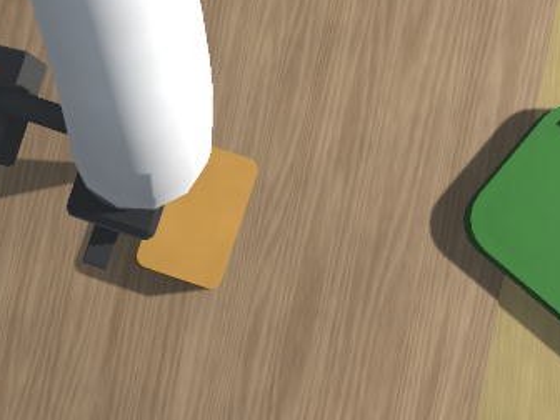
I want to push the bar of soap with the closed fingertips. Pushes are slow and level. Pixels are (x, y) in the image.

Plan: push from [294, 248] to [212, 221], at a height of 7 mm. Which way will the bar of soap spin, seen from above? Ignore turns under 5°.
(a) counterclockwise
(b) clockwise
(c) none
c
